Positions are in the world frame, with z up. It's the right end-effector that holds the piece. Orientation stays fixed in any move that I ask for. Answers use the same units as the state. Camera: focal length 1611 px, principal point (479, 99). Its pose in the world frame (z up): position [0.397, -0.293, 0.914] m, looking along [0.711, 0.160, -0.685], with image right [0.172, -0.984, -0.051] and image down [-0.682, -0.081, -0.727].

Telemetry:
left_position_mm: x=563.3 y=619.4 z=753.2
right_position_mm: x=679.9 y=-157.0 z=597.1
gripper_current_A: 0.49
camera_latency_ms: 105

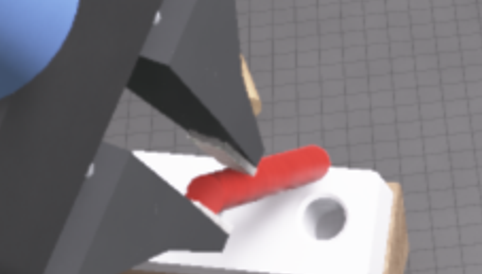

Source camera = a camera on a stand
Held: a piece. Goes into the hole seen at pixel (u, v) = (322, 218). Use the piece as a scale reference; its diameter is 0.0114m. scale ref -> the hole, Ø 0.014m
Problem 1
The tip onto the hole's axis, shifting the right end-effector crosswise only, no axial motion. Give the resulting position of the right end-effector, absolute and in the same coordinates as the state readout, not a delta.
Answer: x=665.9 y=-162.1 z=588.7
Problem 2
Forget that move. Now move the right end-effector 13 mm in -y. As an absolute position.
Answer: x=679.9 y=-170.0 z=597.1
